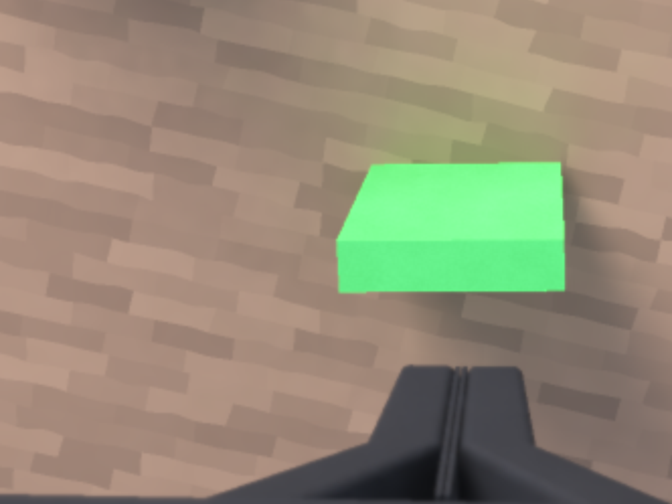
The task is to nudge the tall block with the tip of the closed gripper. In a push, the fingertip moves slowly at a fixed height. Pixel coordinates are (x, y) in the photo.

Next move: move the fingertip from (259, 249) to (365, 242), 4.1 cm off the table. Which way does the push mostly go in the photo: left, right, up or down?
right

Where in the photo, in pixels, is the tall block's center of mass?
(459, 221)

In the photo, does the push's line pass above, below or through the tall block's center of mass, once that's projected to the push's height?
Through it

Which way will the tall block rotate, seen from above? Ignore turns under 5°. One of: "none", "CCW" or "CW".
none
